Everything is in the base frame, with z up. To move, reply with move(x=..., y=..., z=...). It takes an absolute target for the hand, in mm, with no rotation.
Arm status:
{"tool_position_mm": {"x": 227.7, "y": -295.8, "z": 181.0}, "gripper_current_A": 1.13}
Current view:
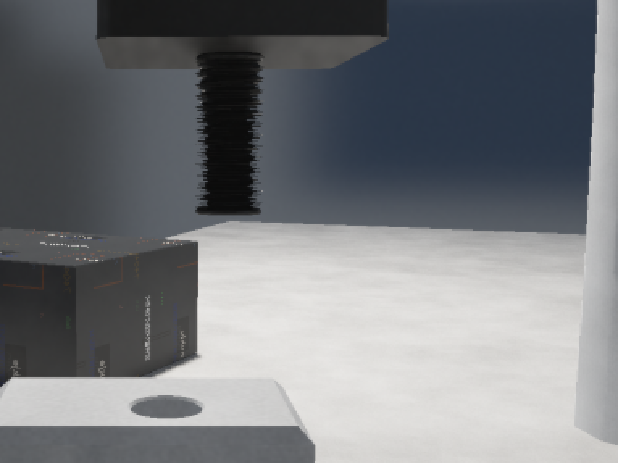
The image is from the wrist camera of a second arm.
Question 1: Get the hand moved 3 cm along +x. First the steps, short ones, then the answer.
Now at {"x": 227.7, "y": -295.8, "z": 181.0}
Move by {"x": 30.0, "y": 0.0, "z": 0.0}
x: 227.7 + 30.0 = 257.7
y: -295.8 + 0.0 = -295.8
z: 181.0 + 0.0 = 181.0
Answer: move(x=257.7, y=-295.8, z=181.0)
